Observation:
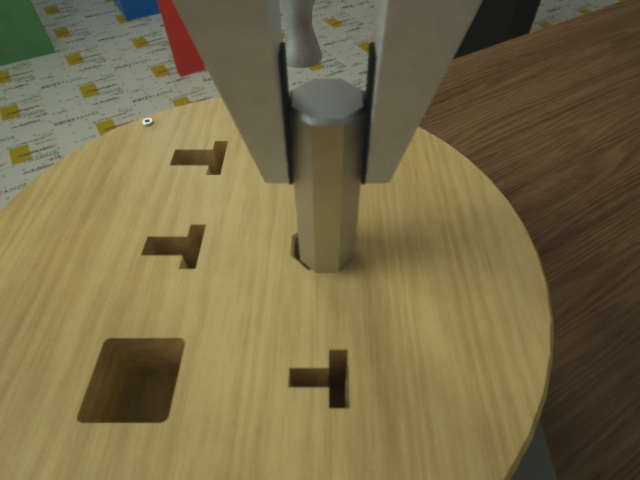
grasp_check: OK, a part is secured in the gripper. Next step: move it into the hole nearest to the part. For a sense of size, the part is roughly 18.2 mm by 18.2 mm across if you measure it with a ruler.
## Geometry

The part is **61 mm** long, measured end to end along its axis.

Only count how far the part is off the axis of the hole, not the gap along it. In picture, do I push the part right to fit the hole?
No

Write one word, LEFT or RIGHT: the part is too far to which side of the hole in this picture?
RIGHT

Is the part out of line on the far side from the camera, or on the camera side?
On the camera side, 3.3 mm.
